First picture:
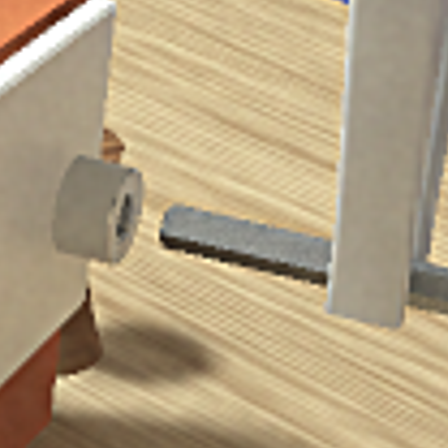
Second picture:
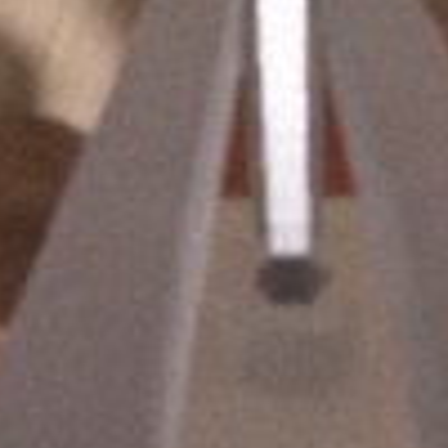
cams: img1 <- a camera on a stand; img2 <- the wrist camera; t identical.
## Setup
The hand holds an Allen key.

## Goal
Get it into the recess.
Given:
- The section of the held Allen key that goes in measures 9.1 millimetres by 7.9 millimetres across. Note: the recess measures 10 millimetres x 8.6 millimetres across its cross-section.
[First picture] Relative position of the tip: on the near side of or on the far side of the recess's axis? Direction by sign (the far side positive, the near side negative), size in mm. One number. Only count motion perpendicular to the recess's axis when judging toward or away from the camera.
-0.2
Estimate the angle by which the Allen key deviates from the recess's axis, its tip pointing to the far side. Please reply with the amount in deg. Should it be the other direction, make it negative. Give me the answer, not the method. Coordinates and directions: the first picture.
0
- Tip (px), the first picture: (166, 224)
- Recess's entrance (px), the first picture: (126, 216)
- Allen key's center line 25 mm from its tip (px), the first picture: (285, 253)
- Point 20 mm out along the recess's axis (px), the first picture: (221, 239)
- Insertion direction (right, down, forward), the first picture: [-0.95, -0.19, 0.26]
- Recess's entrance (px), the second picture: (289, 276)
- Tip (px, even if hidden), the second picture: (288, 232)
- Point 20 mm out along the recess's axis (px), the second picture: (285, 164)
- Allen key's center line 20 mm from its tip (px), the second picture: (284, 114)
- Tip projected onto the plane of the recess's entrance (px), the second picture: (290, 278)
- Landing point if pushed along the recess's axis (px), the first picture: (126, 215)
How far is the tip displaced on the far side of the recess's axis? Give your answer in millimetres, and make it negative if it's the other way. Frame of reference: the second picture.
-0.3
